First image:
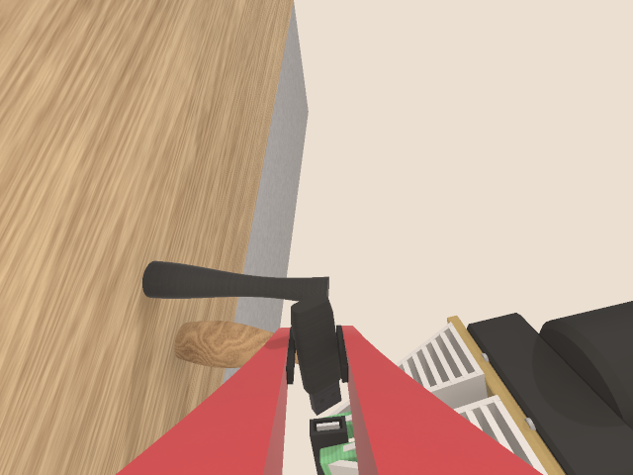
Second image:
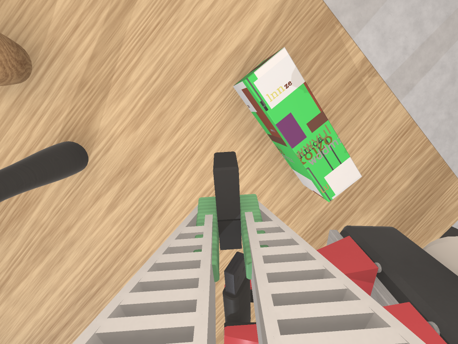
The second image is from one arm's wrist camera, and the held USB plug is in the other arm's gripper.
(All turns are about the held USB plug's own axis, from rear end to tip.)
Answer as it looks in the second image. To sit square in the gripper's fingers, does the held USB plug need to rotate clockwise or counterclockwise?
counterclockwise
